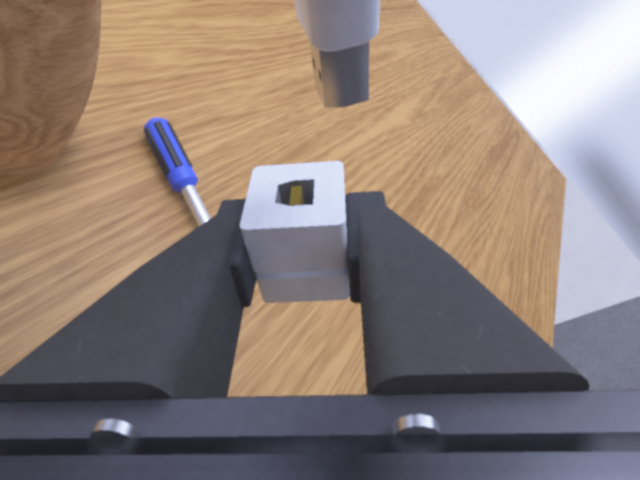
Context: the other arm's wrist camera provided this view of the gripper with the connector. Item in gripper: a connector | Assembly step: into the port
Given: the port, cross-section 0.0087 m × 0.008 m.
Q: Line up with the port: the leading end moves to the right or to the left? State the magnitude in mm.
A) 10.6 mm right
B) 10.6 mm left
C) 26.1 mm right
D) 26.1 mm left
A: B
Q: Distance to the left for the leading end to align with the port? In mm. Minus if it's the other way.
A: 10.6
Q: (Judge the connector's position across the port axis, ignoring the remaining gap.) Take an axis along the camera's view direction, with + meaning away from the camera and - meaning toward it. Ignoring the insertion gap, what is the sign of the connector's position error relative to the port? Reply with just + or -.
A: -
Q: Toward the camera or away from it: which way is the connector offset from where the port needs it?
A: Toward
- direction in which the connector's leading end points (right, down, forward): [0.10, 0.56, 0.83]
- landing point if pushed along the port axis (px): (345, 190)
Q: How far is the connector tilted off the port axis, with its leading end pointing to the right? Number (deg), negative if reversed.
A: 1
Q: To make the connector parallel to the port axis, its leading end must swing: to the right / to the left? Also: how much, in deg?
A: left, 1°
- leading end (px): (340, 93)
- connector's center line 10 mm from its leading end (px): (337, 37)
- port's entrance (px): (295, 192)
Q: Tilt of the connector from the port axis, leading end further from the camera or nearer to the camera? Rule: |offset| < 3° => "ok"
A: further
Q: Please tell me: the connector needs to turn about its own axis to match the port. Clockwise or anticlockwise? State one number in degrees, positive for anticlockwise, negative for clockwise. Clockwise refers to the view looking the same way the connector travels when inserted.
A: -17
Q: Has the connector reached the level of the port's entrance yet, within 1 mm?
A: no
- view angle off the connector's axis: 53°
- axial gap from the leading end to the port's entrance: 21.1 mm
